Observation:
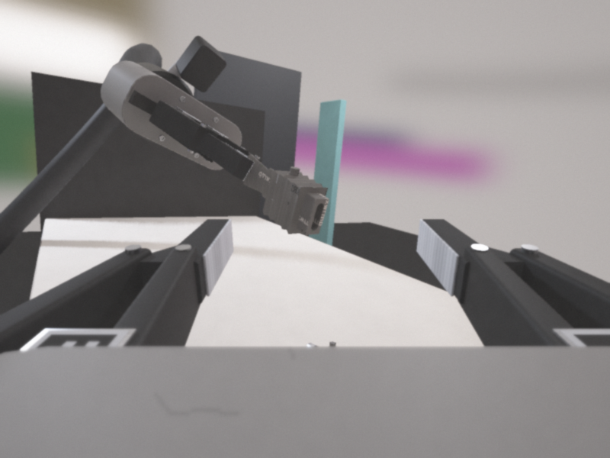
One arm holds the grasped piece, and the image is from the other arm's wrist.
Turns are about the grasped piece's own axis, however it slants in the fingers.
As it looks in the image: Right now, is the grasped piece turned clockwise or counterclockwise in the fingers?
counterclockwise

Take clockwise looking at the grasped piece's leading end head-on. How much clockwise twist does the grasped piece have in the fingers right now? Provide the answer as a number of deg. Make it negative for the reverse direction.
-21

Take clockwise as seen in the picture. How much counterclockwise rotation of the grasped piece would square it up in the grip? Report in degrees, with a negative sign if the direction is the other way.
-21
